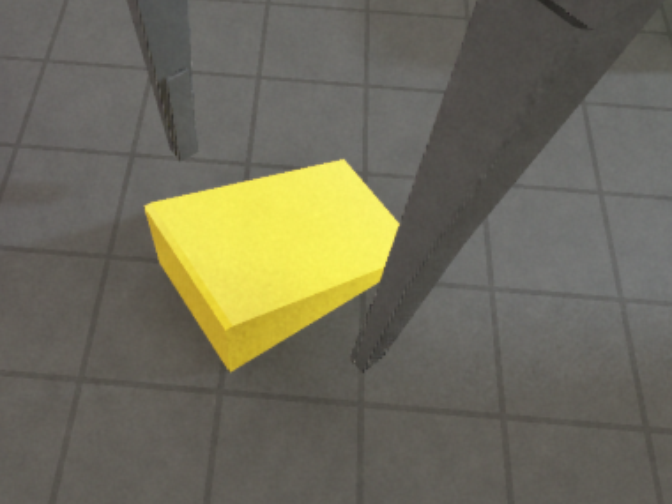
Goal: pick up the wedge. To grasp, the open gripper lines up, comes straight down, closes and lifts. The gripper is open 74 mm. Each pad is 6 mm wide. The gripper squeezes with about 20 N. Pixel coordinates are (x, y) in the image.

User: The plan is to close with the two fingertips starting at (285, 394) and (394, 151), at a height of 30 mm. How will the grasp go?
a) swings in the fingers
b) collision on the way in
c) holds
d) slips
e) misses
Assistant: e
